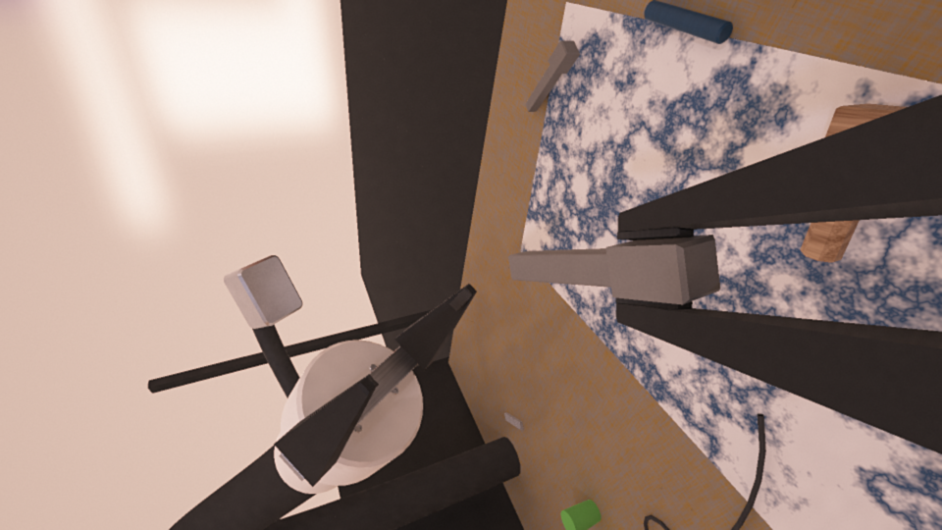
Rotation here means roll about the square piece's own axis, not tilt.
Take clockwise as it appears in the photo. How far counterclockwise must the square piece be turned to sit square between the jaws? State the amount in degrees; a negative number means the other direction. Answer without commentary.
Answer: -12.2
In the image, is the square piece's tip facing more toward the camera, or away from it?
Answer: Away
